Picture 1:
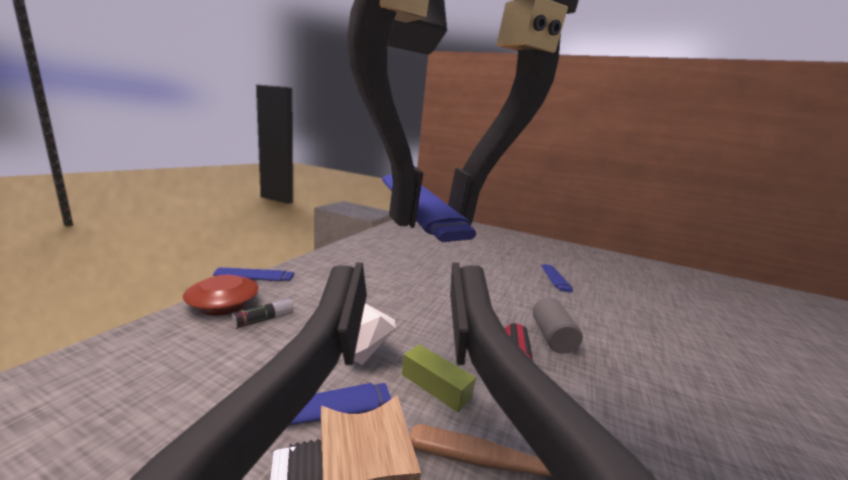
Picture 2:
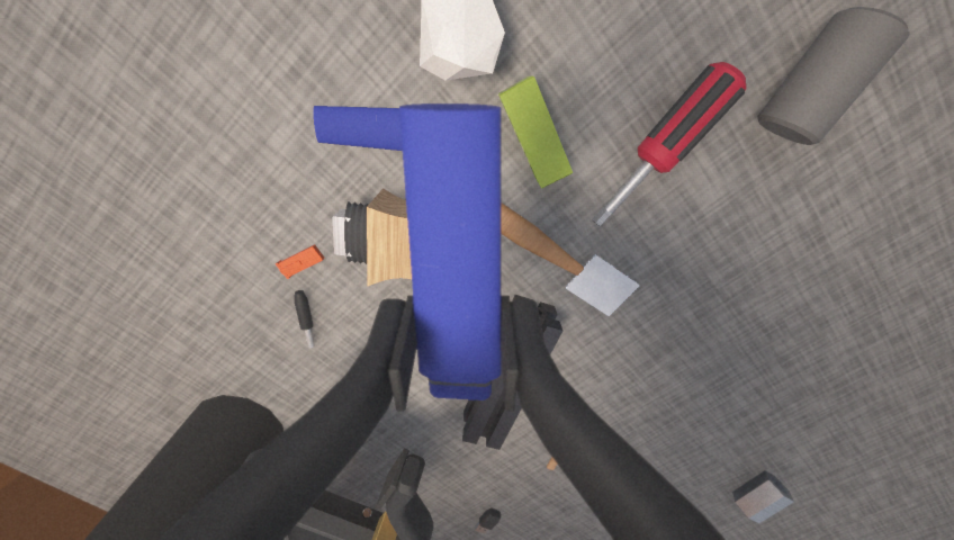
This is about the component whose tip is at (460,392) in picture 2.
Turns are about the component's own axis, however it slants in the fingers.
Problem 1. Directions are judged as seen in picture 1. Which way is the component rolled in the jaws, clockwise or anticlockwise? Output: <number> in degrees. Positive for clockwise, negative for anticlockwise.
-3
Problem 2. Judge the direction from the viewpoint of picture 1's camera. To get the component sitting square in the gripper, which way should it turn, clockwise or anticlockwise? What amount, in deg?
3 degrees clockwise
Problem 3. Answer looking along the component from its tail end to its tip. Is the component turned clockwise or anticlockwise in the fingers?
Clockwise
